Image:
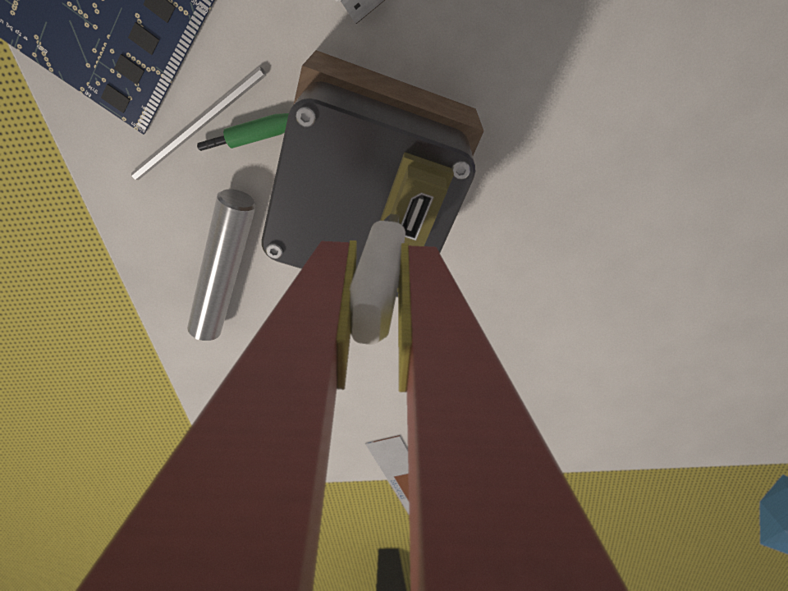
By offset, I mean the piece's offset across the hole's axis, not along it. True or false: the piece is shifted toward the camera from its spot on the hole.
False
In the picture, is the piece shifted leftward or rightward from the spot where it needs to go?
It's shifted leftward.
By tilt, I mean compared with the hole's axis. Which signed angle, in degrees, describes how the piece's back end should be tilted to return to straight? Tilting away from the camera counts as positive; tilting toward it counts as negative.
+4°
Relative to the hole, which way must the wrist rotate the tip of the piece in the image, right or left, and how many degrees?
Left, 4 degrees
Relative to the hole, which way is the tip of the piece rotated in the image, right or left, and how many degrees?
Right, 4 degrees
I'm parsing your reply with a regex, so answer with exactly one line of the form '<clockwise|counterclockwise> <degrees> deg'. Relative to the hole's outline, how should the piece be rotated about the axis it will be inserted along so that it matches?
clockwise 15 deg
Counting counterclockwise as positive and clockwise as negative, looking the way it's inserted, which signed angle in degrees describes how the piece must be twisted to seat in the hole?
-15°
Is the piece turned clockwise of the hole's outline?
No.
